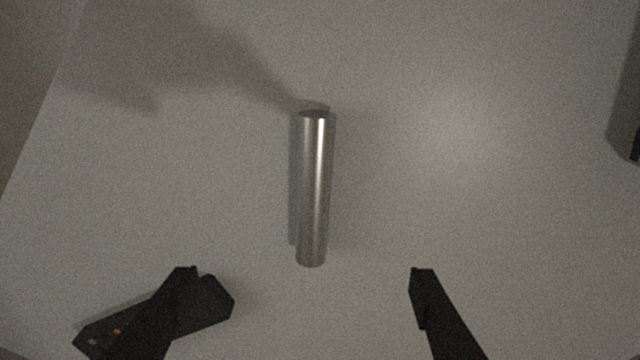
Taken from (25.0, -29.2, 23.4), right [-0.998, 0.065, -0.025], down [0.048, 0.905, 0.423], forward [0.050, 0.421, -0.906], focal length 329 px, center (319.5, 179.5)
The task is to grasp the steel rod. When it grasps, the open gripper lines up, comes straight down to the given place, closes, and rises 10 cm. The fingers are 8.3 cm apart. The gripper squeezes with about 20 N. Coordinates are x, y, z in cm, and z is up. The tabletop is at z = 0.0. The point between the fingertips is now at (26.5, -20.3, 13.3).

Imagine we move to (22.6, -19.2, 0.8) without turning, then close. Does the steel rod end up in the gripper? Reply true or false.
false

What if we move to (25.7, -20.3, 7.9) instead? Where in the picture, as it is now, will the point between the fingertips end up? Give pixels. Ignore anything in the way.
(324, 208)

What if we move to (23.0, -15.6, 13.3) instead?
(388, 356)

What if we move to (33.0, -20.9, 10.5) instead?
(169, 232)

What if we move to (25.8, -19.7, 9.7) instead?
(322, 236)

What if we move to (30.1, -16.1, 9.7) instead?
(249, 294)

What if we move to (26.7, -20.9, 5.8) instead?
(308, 182)

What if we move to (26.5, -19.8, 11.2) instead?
(307, 255)
